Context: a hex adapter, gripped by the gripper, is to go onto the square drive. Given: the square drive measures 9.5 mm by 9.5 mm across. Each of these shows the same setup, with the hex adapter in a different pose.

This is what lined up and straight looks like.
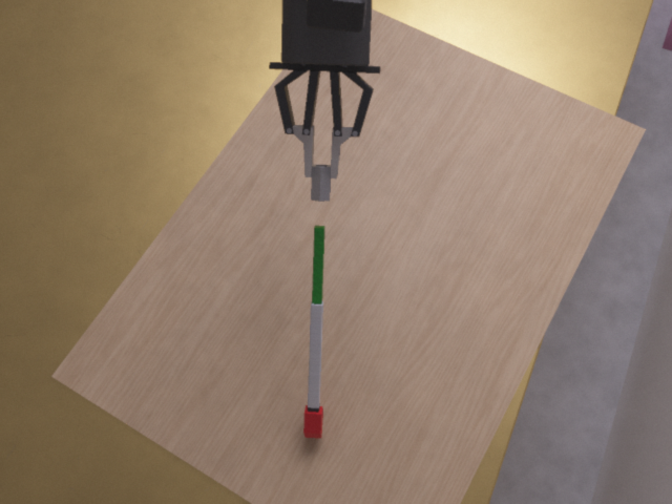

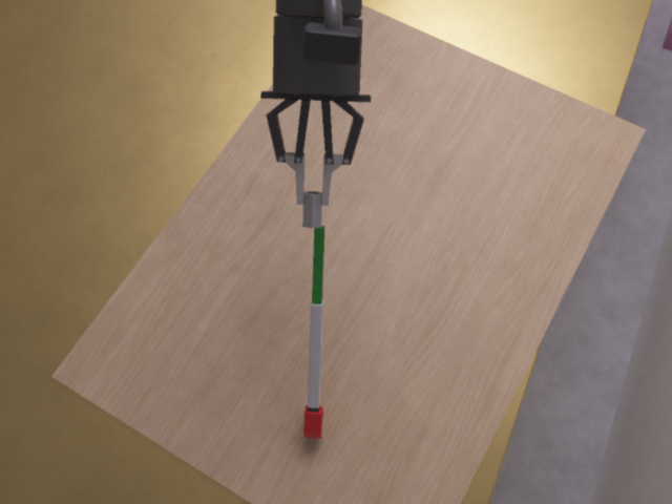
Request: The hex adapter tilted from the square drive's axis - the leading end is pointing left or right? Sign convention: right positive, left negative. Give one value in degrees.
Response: 0

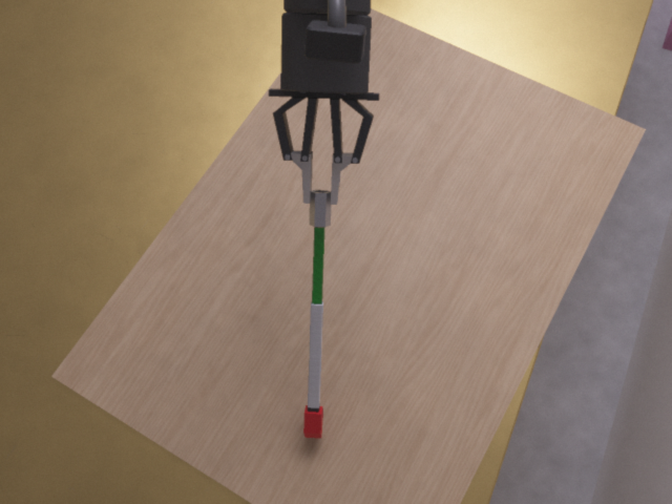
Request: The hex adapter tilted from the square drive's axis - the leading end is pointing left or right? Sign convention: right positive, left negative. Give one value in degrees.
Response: 0

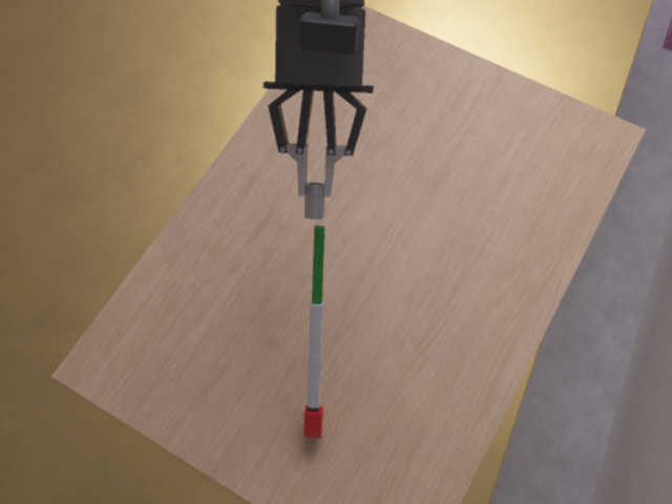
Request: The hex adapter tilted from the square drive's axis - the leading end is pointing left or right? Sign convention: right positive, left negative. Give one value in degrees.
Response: 0

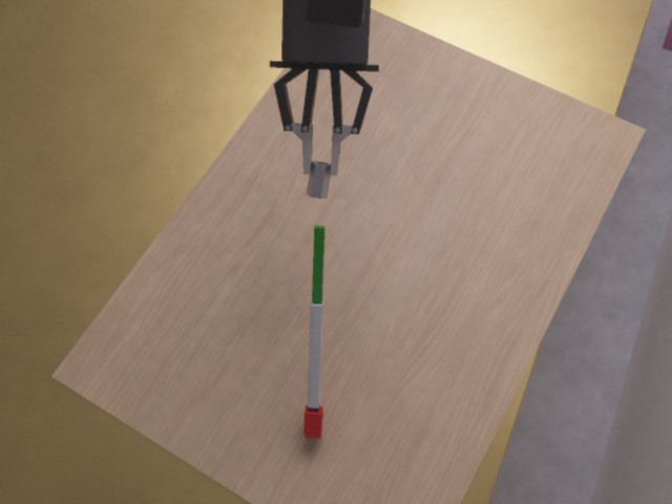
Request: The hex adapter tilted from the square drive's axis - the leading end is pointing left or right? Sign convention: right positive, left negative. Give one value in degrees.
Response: -7

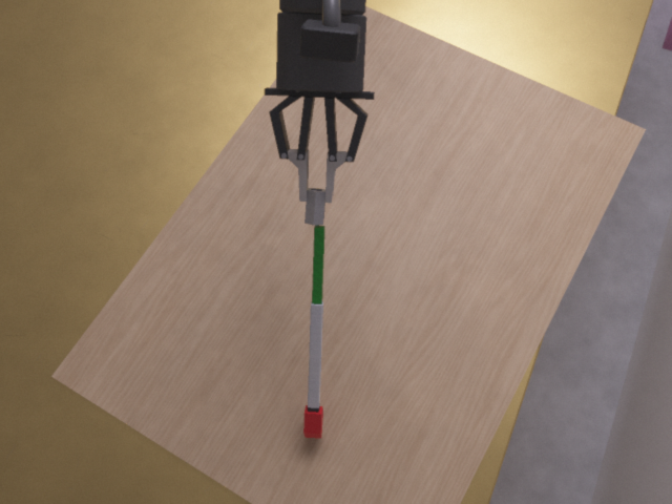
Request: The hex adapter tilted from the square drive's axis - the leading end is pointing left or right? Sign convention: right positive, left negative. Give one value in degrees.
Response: -3

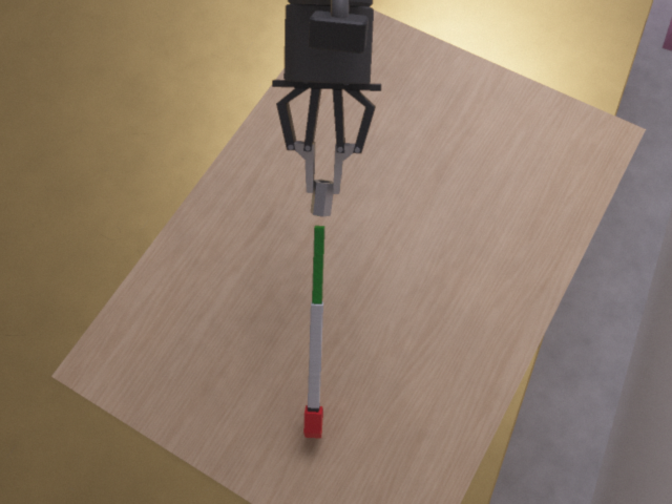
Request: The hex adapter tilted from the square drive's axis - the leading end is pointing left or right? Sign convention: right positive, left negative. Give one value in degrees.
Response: -5

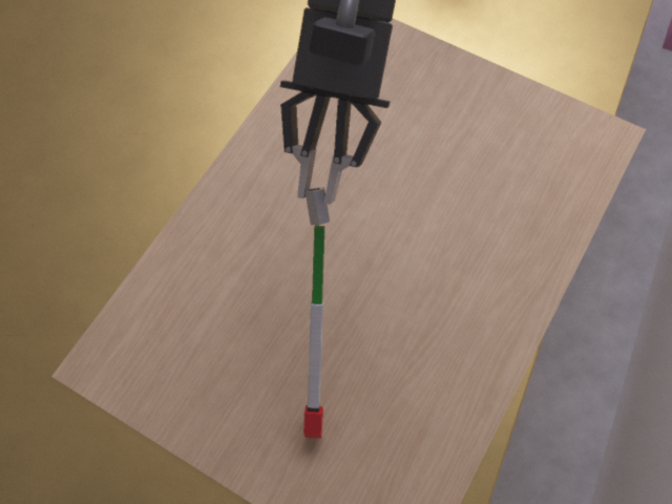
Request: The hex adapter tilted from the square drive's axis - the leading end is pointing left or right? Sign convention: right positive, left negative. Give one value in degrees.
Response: 11
